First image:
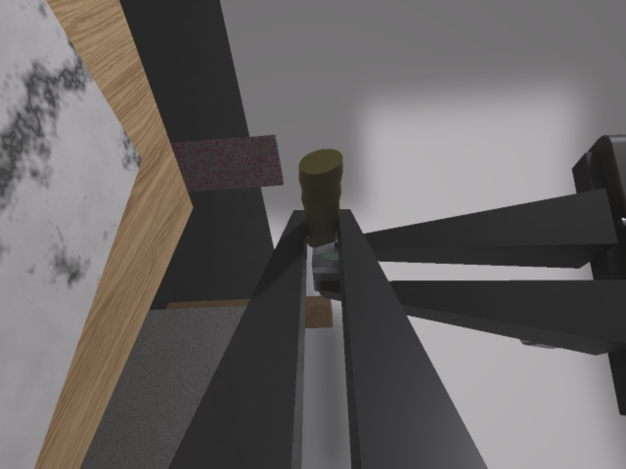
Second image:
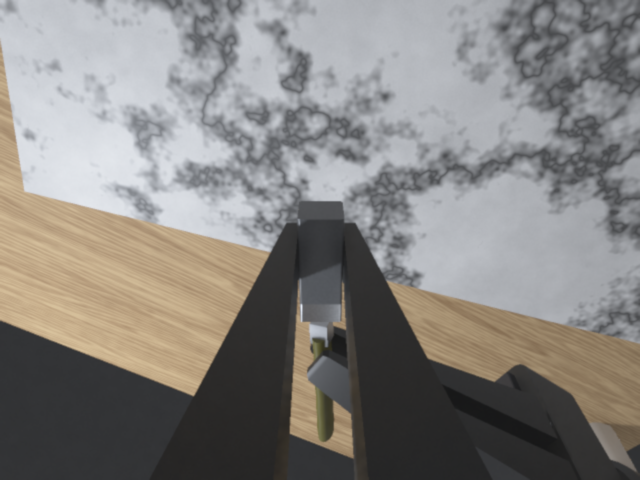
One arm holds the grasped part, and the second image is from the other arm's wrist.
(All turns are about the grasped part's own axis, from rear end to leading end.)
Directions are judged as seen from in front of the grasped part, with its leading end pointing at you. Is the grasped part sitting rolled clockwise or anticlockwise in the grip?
Clockwise

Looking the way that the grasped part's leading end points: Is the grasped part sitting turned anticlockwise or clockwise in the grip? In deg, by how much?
Anticlockwise, 17 deg
